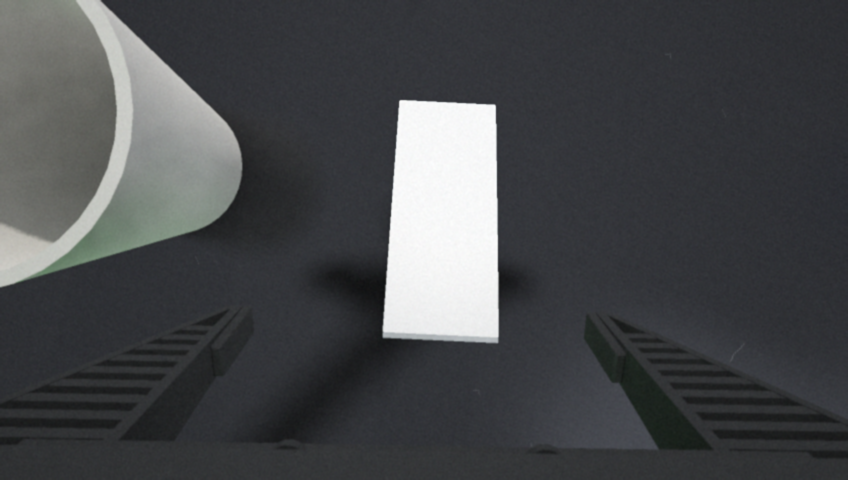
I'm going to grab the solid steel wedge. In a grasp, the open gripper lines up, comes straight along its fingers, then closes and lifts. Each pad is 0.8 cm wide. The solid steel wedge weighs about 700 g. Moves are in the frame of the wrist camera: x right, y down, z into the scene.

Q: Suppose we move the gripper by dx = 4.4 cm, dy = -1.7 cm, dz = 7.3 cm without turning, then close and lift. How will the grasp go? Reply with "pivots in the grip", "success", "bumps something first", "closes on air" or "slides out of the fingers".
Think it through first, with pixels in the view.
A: Open fingertips: (423, 248) and (639, 252)
Their height above the table: 1.6 cm
Way in: a finger hits the solid steel wedge at (409, 274).
Answer: bumps something first
